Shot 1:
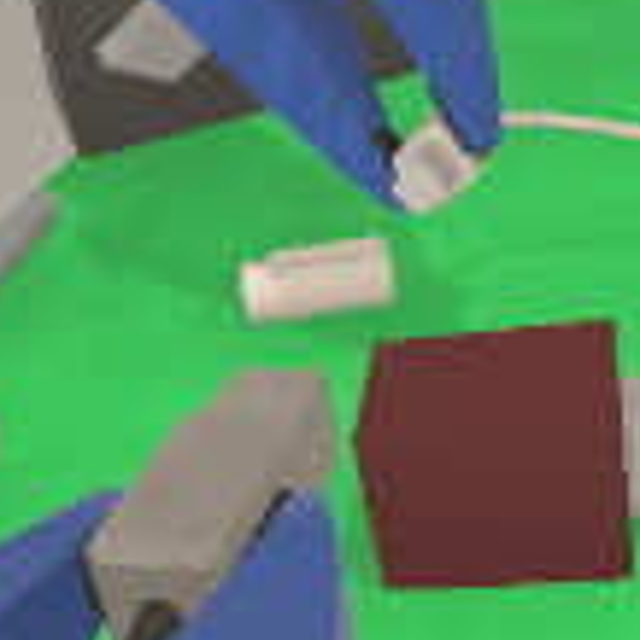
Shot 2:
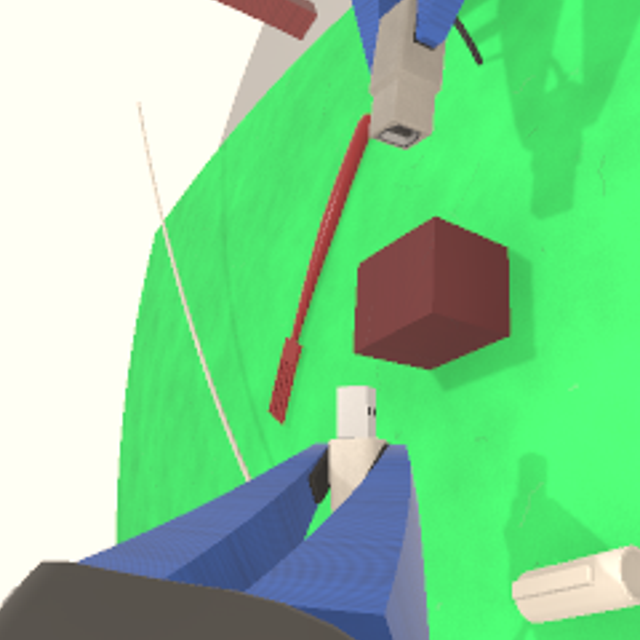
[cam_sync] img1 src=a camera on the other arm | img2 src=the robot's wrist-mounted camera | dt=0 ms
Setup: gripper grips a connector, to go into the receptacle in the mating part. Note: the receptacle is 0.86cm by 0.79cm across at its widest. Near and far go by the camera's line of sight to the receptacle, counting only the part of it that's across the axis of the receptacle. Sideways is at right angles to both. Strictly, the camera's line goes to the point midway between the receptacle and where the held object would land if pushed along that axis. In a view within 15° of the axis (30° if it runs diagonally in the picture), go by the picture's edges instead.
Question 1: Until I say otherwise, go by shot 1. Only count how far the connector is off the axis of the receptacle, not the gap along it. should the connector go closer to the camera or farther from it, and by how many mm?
farther from the camera, 7.5 mm
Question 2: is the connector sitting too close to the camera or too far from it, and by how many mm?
too close to the camera, 7.5 mm
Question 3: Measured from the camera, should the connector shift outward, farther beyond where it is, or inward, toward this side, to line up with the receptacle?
Outward
